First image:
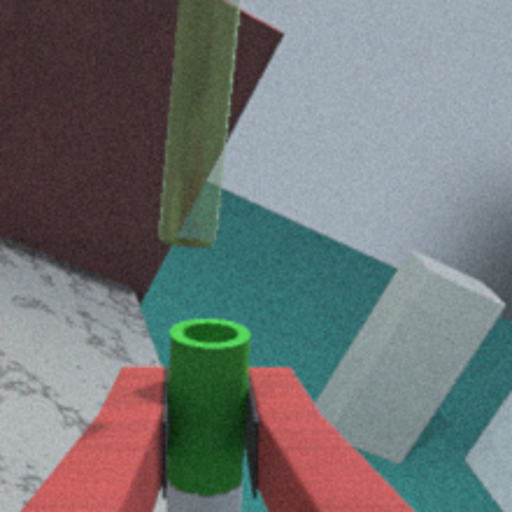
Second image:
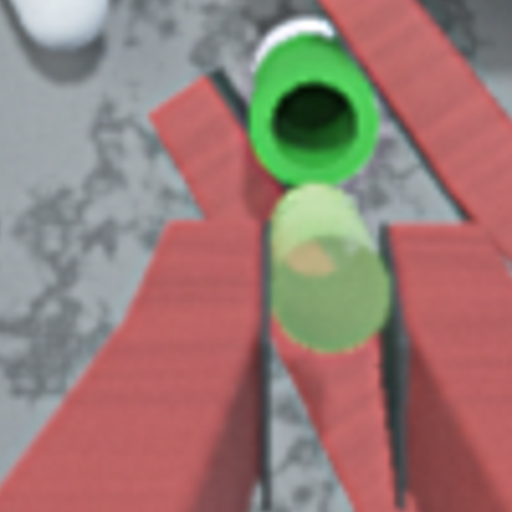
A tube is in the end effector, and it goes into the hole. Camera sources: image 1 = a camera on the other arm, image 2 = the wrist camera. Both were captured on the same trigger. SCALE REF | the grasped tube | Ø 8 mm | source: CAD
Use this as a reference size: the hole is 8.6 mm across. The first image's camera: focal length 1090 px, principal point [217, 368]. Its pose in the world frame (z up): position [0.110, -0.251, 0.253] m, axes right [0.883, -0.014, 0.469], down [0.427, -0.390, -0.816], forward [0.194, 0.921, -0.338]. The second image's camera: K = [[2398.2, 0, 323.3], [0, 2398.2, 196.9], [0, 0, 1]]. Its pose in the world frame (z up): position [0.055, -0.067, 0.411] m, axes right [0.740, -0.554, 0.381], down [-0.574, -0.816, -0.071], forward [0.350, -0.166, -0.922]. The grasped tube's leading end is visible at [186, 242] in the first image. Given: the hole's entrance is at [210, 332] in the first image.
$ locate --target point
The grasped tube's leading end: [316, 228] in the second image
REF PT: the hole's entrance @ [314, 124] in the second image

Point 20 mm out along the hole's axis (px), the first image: [215, 202]
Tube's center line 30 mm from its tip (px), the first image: [208, 18]
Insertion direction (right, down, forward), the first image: [-0.04, 0.92, 0.39]
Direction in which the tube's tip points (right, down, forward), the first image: [-0.10, 0.95, 0.30]
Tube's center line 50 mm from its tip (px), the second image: [329, 289]
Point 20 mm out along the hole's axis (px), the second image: [318, 160]
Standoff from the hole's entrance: 15.6 mm
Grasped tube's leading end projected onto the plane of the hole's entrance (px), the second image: [313, 196]
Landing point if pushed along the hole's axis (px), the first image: [183, 346]
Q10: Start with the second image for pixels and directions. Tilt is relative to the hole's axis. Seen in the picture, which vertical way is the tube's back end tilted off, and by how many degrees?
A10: Up, 7°
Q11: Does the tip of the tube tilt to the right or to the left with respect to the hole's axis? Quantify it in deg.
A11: 0 degrees
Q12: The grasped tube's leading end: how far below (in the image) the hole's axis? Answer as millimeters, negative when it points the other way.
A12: 6.9
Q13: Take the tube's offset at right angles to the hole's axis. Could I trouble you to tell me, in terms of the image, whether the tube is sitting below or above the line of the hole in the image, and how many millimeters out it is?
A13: Below, 6.9 mm
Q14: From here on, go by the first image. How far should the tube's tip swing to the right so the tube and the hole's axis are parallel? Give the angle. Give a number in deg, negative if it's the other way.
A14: 4
